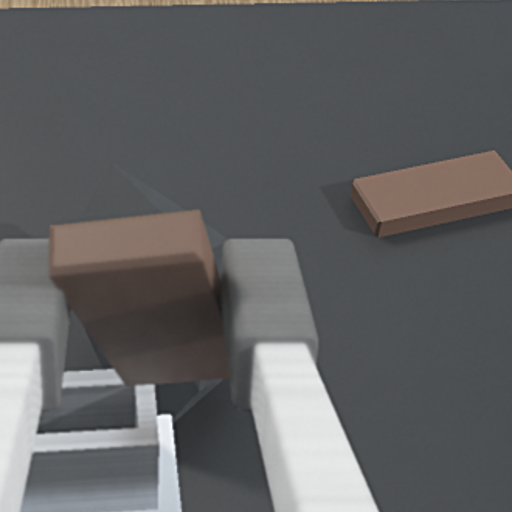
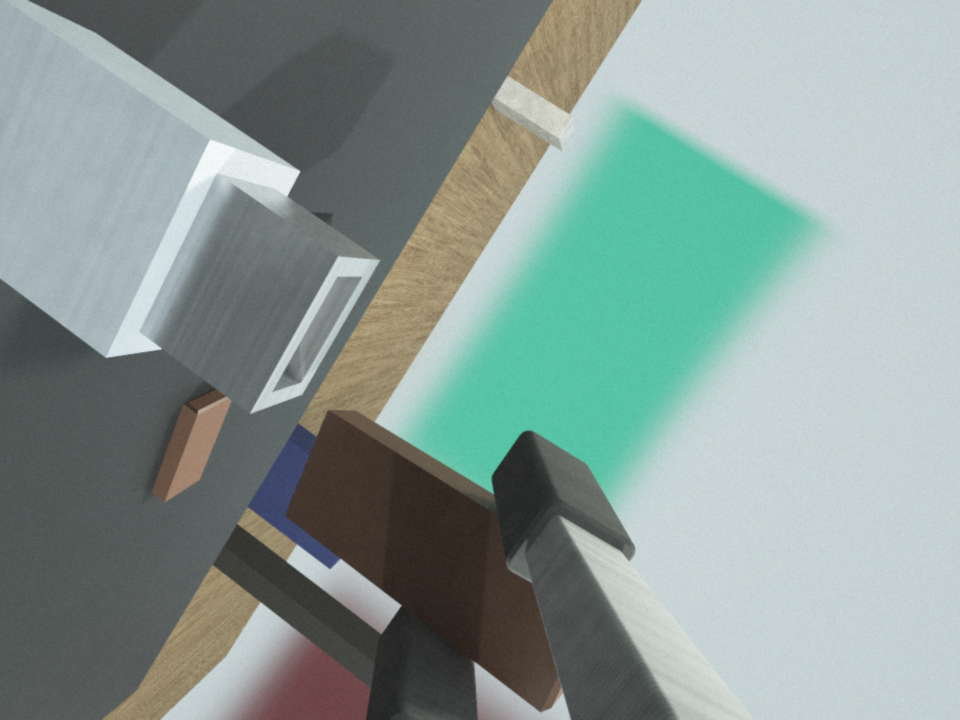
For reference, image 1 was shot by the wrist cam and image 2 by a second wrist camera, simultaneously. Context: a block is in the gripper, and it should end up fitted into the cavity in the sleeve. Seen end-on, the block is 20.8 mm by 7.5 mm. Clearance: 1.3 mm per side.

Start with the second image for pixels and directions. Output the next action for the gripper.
Swing the block's rear end 3° down in the image and 21° away from the camera, pivoting on its leading end. Turn it 4° counterclockwise, as seen from its rear end. Shift the block 18 mm up in the image and 9 mm towards the camera. Then push it straight in.
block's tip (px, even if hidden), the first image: [182, 363]
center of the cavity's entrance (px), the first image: [75, 409]
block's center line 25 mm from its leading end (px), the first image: [159, 316]
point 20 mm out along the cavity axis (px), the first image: [69, 344]
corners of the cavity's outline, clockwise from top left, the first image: [13, 390], [135, 383], [138, 428], [12, 436]
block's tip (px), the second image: [317, 459]
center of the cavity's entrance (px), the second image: [318, 333]
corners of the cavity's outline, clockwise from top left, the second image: [337, 276], [362, 276], [301, 382], [271, 392]
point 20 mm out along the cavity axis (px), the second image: [410, 398]
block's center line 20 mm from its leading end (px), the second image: [400, 516]
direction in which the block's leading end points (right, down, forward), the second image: [-0.81, -0.40, 0.43]
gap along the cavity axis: 11 mm
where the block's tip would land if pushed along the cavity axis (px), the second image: [268, 423]
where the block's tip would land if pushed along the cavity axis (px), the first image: [180, 399]
